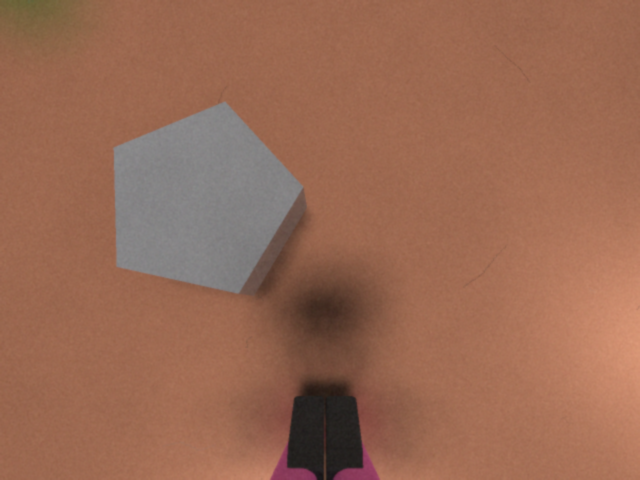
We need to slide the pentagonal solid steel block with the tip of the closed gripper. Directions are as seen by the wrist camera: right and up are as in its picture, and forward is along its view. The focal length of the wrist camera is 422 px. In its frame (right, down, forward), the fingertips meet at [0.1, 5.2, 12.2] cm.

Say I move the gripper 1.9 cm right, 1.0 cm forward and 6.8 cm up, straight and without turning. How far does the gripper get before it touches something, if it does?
All the way
